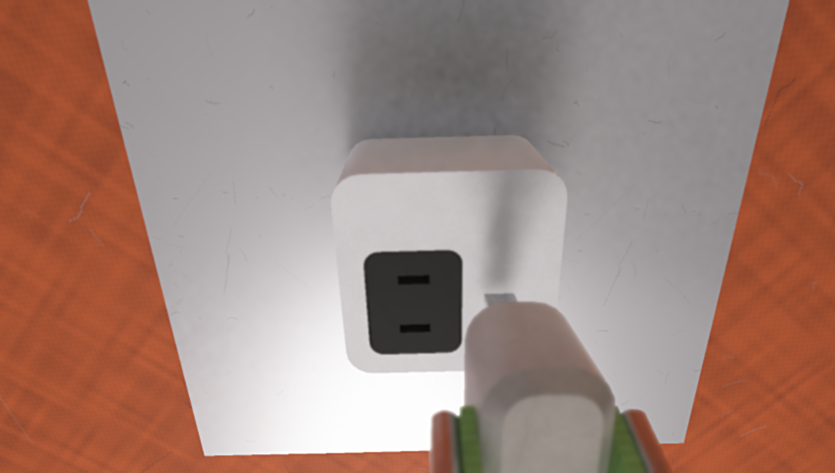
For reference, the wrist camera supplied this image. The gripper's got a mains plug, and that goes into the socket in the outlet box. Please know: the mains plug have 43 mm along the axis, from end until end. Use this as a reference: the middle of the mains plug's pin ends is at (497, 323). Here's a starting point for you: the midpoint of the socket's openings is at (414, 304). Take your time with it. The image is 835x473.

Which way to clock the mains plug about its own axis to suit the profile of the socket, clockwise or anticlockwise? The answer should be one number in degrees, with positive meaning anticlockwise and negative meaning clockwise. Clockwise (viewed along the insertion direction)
+1
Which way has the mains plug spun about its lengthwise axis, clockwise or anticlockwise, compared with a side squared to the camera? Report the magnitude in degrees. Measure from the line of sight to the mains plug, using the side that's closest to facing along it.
20° clockwise
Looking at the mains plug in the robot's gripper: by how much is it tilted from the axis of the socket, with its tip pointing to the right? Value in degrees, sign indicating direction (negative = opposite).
-1
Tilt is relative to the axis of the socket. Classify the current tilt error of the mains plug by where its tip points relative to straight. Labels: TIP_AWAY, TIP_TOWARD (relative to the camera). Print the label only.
TIP_AWAY
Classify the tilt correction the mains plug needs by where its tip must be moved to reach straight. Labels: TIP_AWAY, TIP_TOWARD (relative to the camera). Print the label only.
TIP_TOWARD
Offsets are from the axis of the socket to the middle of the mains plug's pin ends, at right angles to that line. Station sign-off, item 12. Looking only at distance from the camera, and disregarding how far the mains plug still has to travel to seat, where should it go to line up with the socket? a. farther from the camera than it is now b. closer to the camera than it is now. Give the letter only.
b
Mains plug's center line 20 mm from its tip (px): (515, 374)
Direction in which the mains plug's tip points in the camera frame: [-0.02, -0.30, 0.95]
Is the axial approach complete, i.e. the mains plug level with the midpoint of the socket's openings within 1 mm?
No
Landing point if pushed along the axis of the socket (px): (492, 305)
